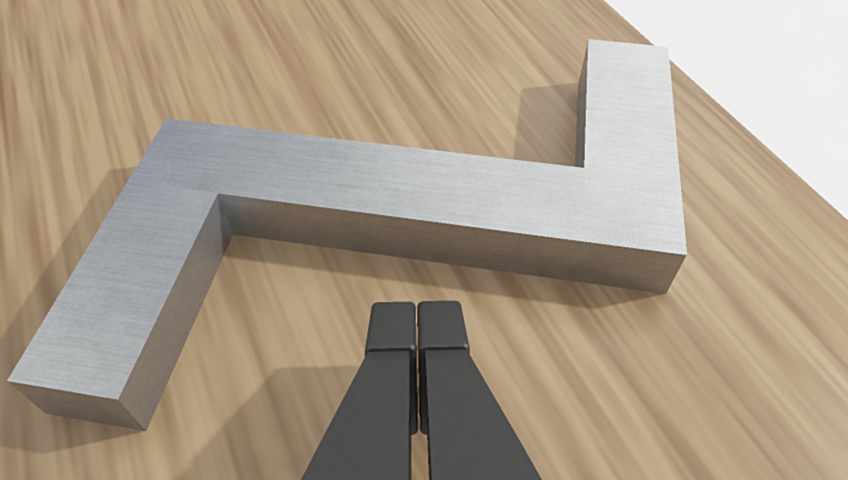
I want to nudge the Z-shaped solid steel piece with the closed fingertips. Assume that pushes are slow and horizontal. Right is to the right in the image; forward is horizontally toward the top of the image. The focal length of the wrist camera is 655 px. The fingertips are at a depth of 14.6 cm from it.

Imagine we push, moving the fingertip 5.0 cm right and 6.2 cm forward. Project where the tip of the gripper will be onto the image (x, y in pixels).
(598, 145)

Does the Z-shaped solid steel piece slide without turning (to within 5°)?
No.
